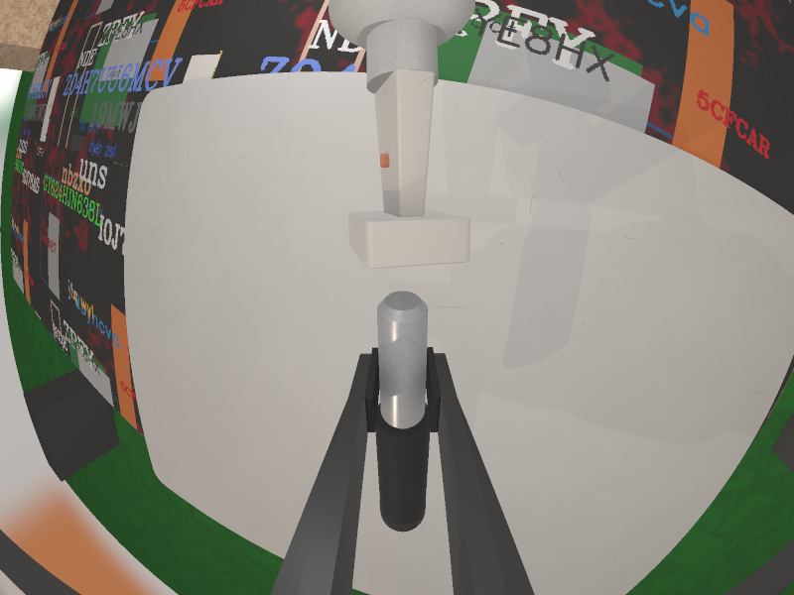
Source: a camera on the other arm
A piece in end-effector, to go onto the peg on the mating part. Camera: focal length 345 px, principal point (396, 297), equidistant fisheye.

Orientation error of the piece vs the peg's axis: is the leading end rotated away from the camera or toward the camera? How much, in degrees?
0°
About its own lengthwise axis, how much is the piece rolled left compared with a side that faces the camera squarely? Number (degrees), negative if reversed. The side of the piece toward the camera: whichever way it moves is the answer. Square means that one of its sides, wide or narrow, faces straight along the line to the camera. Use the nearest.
-16
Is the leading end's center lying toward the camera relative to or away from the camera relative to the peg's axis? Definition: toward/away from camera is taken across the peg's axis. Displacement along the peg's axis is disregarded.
away
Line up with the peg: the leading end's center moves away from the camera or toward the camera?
toward
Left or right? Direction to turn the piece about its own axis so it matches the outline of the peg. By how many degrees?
left, 16°
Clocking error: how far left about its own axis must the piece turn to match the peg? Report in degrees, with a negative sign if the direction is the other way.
16
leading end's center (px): (402, 252)
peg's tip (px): (402, 299)
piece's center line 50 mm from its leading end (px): (400, 58)
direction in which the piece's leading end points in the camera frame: [0.01, 0.95, 0.32]
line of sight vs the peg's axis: 71°
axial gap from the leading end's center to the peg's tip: 11 mm
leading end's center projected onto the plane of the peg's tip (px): (403, 293)
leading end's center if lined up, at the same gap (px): (402, 257)
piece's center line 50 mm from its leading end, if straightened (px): (400, 58)
